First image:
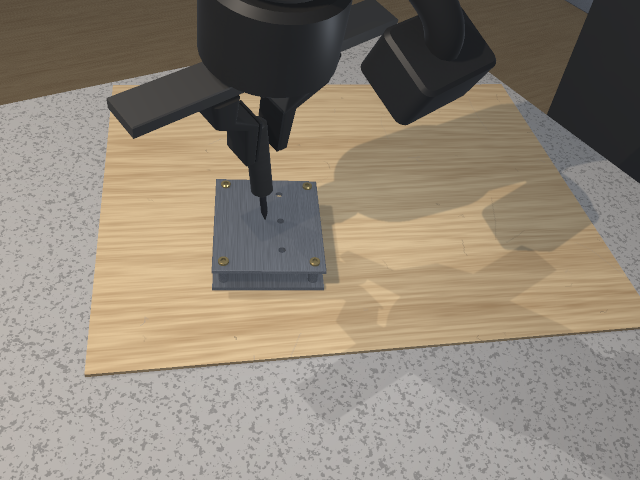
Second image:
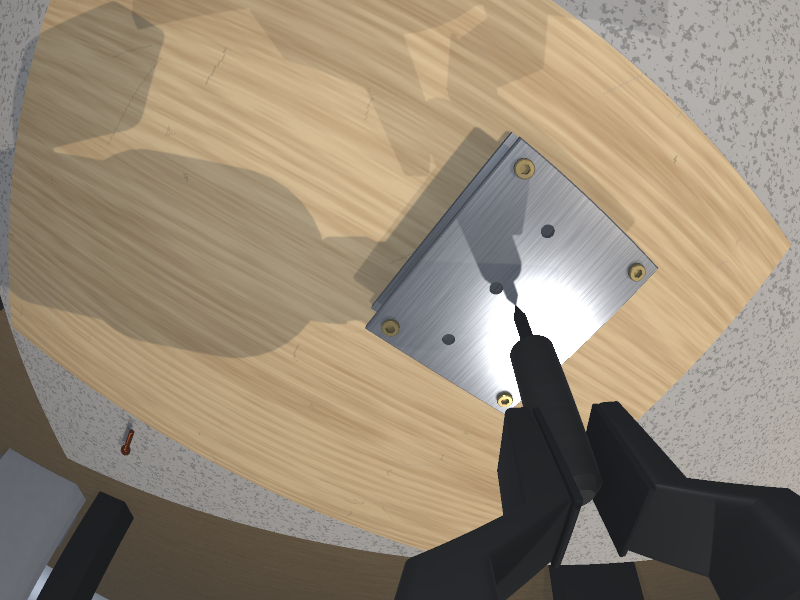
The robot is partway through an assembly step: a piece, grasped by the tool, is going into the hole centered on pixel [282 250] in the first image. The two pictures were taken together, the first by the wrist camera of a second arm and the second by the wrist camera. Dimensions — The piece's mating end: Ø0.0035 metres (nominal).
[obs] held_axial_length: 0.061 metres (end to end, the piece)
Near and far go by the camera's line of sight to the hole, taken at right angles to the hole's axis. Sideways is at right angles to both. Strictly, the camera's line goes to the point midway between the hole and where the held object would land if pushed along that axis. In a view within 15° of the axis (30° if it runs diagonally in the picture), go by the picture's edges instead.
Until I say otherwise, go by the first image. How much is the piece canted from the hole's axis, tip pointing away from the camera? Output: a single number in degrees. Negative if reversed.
-2
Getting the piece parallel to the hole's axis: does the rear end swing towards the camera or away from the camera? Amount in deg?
Towards, 2°
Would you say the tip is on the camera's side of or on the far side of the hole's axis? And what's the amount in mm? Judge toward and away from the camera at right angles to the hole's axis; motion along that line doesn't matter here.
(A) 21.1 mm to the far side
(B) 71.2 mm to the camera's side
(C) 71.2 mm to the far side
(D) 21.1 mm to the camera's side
A
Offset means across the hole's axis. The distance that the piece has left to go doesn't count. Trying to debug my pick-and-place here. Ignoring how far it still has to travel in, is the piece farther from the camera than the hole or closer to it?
Farther
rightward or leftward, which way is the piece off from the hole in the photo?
leftward
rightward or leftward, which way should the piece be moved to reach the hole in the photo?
rightward
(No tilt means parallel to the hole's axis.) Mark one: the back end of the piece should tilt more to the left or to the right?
right
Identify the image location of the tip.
(265, 219)
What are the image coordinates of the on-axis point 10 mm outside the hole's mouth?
(283, 235)
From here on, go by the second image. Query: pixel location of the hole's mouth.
(547, 231)
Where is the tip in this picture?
(515, 306)
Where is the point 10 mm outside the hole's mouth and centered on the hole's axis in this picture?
(557, 244)
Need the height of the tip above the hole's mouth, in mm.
0.2 mm
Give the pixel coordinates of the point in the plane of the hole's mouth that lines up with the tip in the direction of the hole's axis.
(515, 305)
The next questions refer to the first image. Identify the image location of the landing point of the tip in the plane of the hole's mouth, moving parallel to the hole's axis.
(265, 220)
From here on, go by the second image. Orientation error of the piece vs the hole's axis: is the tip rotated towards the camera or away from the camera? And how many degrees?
Towards, 7°
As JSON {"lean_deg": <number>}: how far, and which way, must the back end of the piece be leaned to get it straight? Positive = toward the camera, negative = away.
{"lean_deg": 7}
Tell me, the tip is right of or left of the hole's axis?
Left
